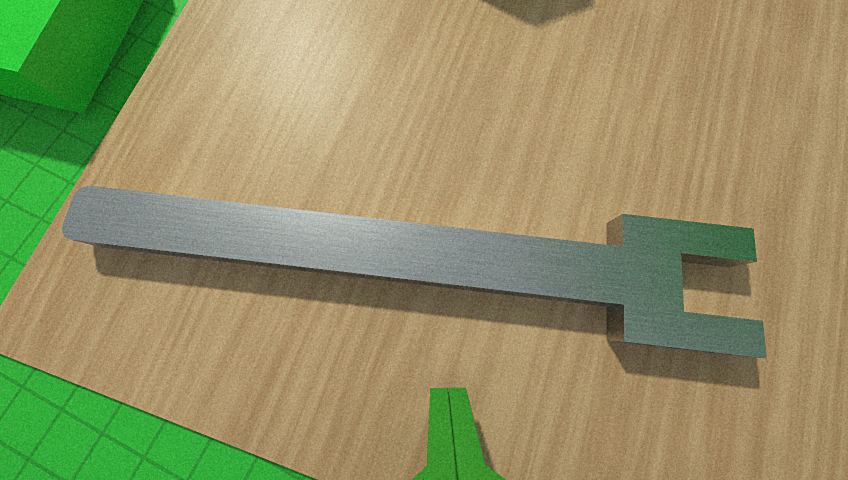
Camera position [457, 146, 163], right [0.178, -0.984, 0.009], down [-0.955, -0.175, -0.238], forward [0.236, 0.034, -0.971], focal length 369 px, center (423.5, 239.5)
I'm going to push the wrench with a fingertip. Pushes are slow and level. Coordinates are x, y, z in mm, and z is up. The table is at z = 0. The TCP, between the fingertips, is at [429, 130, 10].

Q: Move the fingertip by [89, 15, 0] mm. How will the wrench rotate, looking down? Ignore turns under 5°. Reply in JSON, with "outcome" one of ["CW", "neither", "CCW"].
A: {"outcome": "CCW"}

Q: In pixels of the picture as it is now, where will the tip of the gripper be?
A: [446, 188]
